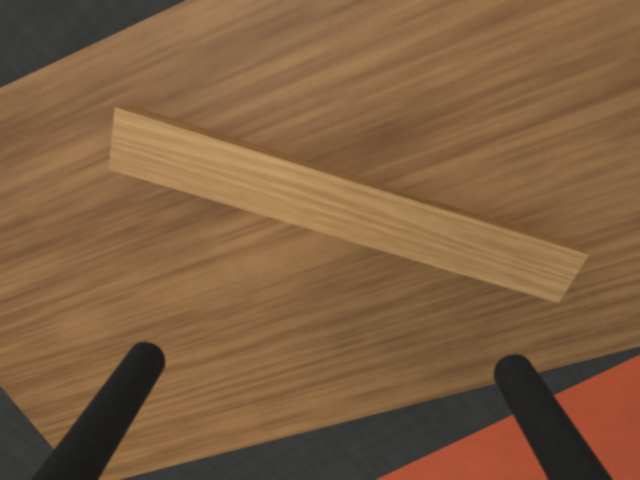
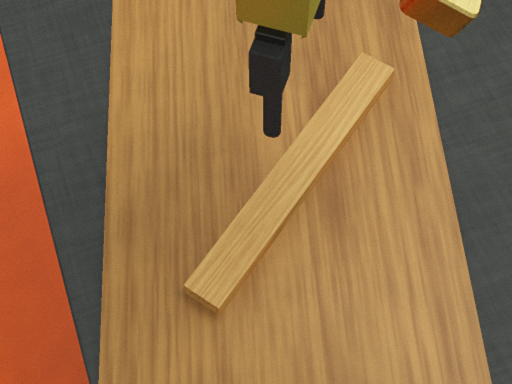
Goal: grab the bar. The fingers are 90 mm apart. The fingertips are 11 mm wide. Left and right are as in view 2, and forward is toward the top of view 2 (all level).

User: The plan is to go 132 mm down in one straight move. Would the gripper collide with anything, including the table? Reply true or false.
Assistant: true
